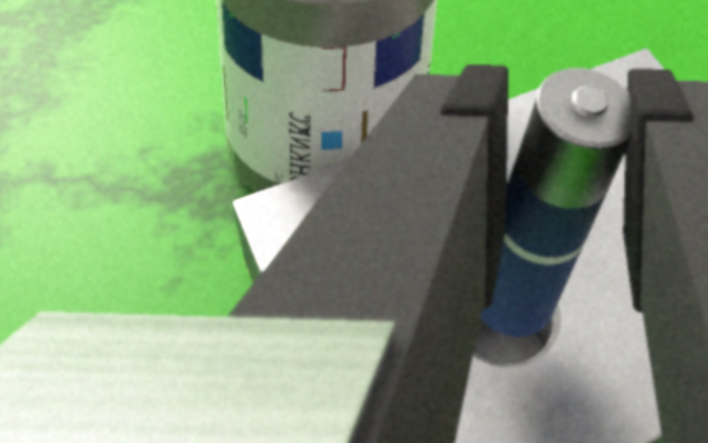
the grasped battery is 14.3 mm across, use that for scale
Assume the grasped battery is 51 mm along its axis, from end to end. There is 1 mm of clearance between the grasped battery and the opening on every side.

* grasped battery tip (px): (513,298)
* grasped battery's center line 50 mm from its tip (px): (588,105)
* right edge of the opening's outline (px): (553,320)
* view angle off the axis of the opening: 31 degrees
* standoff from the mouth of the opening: 11.7 mm
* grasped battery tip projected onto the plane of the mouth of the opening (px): (510,335)
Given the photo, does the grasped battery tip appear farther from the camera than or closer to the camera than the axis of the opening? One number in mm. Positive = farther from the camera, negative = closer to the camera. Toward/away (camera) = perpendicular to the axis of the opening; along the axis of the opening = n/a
-3.4
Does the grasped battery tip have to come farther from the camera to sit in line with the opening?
yes
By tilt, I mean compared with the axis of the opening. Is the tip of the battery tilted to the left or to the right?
The tip is tilted to the left.
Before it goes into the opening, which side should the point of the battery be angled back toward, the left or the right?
It should be angled back toward the right.
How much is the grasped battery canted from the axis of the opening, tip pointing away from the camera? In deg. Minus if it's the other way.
0
